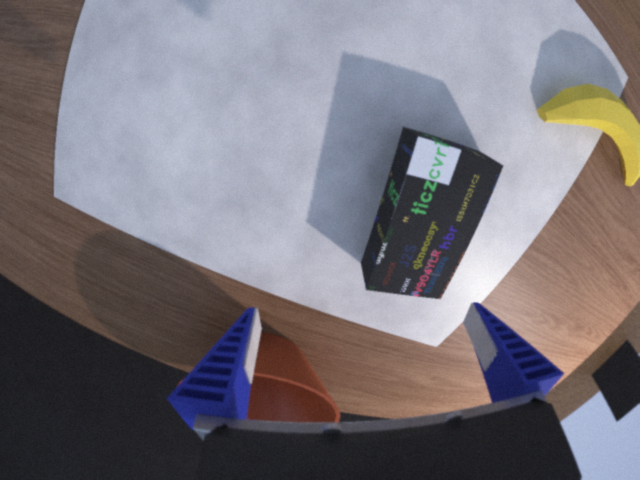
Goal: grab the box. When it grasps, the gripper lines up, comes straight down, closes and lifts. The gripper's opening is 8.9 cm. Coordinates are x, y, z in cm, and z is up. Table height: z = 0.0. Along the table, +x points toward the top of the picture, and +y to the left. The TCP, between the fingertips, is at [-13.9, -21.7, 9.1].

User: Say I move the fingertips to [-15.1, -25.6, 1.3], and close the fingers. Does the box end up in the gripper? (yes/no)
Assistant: yes
